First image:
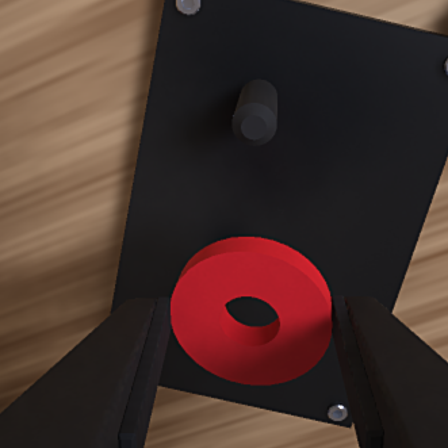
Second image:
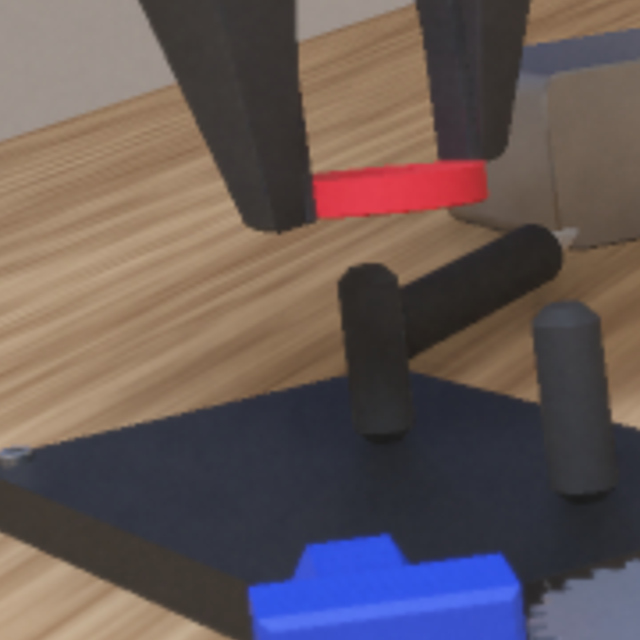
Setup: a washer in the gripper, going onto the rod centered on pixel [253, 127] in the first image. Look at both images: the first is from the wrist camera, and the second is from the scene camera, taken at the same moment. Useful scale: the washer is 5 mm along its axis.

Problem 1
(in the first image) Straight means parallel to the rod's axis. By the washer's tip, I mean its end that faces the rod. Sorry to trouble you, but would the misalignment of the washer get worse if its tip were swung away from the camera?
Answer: No
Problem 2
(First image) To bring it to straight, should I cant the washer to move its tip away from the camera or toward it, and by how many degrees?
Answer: Tip away from the camera, 4°
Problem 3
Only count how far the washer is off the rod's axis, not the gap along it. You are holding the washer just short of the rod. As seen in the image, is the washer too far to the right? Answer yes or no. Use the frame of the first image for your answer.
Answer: Yes
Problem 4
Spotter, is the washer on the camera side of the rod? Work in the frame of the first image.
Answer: No
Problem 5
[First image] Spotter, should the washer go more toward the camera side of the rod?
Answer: Yes
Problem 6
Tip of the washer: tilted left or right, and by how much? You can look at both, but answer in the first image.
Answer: Right by 4°
